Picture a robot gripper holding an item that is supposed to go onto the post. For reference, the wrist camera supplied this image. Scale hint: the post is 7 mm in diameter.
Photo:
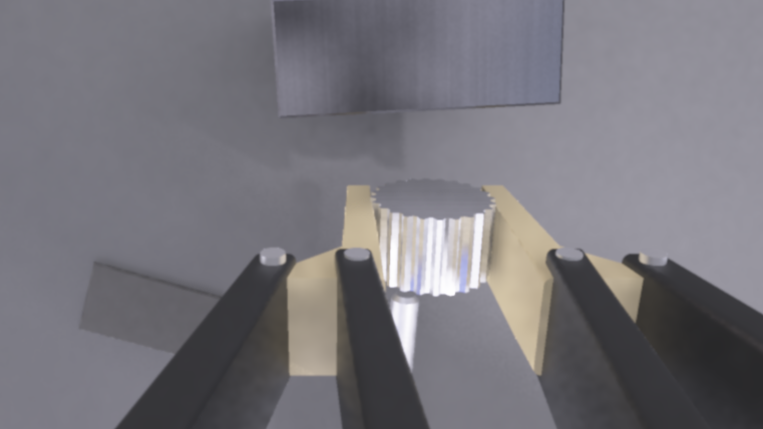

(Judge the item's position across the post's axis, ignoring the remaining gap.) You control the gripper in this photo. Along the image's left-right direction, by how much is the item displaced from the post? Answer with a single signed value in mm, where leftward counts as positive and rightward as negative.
-5 mm
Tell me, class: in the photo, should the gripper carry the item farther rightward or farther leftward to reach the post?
It should carry it farther leftward.
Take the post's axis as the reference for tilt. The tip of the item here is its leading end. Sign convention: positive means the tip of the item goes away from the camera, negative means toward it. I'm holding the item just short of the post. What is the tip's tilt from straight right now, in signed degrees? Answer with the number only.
5
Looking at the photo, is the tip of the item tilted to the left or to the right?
To the right.
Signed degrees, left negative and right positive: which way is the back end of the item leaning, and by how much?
-2°
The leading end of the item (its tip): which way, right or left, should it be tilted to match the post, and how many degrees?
Left, 2°
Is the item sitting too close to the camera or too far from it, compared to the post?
Too close
